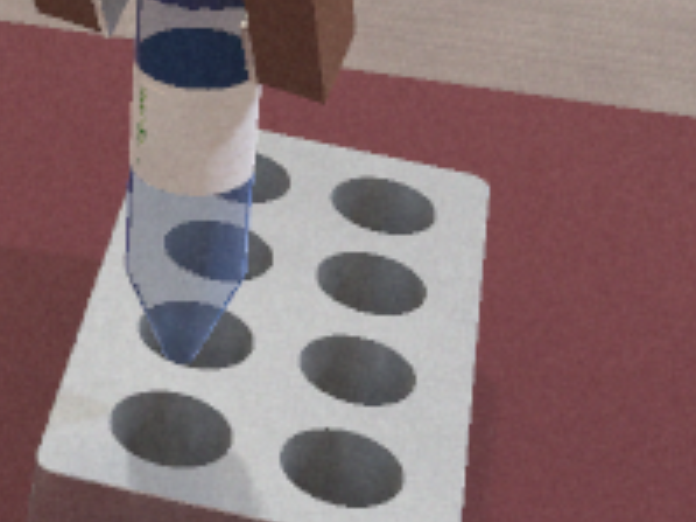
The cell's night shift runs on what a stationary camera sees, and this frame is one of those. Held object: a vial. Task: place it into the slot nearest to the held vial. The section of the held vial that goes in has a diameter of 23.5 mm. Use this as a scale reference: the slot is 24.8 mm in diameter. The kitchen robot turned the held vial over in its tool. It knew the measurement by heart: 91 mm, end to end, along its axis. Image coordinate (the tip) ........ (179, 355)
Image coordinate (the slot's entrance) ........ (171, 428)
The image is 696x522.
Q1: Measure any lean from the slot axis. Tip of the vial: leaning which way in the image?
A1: Right
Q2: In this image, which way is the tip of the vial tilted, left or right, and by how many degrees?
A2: Right, 6 degrees
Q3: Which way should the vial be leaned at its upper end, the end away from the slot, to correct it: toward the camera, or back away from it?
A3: Back away from it
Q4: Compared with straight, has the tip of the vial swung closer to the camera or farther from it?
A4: farther
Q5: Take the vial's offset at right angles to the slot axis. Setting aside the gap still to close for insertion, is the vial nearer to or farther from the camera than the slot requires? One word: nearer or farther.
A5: farther
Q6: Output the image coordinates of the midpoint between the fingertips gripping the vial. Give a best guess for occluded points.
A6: (195, 26)
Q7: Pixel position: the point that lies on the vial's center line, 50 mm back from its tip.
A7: (193, 138)
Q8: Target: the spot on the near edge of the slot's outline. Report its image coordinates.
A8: (164, 466)
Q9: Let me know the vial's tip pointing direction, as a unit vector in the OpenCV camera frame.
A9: [-0.02, 0.87, 0.50]
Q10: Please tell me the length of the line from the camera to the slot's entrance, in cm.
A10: 49.6 cm
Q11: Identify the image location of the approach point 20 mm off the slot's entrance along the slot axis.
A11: (186, 346)
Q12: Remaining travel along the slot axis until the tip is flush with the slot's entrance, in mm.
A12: 14.6 mm
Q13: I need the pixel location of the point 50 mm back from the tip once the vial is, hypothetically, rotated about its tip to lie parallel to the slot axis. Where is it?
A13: (219, 138)
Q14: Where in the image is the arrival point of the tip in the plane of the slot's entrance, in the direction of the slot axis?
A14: (168, 414)
